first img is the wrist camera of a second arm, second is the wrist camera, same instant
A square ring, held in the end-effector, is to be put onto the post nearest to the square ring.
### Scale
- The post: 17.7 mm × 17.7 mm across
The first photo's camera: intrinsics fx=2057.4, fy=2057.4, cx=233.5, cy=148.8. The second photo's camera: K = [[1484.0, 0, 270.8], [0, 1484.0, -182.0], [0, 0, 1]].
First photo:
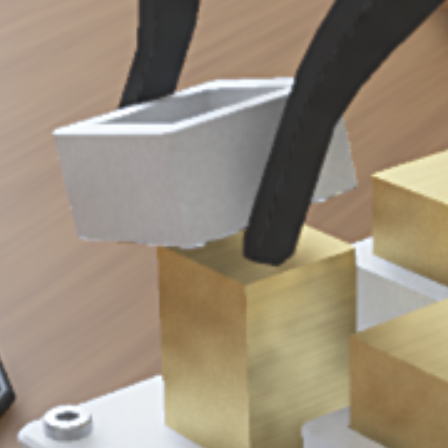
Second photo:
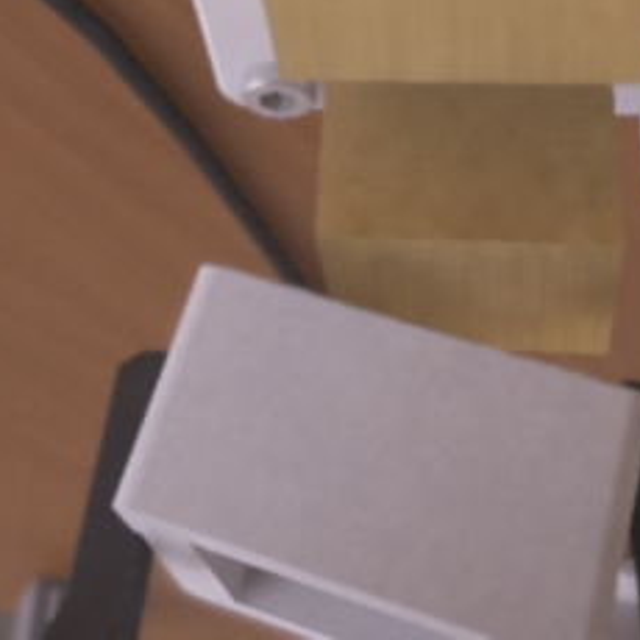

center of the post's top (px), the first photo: (256, 245)
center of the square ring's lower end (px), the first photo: (216, 213)
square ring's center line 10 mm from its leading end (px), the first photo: (199, 135)
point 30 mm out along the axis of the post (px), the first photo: (250, 14)
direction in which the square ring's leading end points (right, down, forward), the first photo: [0.21, 0.96, 0.16]
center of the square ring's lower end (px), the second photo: (425, 391)
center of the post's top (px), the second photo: (470, 298)
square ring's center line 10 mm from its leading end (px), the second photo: (380, 557)
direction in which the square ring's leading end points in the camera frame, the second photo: [0.32, -0.78, 0.54]
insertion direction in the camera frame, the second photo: [0.08, -0.78, 0.62]
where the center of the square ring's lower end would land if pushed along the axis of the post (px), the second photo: (426, 320)
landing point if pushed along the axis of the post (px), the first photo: (217, 247)

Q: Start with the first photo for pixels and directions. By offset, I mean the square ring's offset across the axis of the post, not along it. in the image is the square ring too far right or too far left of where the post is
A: too far left

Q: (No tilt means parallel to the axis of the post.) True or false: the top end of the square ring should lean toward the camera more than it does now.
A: True

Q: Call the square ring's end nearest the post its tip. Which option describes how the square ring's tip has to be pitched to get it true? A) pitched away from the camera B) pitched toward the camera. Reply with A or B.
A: A

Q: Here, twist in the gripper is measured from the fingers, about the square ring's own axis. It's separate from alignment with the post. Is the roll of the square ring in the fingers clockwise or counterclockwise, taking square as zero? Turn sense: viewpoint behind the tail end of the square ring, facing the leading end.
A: counterclockwise

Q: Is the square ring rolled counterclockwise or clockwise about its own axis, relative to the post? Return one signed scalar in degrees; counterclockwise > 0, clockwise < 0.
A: 0

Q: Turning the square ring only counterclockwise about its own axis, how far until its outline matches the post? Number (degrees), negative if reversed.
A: 0

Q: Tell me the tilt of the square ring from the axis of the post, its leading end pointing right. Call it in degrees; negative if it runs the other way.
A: 11

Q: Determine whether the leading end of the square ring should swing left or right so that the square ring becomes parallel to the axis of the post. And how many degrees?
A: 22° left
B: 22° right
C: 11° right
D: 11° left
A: D

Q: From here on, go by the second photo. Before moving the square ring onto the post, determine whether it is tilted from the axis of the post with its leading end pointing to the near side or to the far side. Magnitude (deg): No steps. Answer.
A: near side, 2°

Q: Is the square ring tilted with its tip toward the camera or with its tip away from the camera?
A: It's tilted 2° with its tip toward the camera.
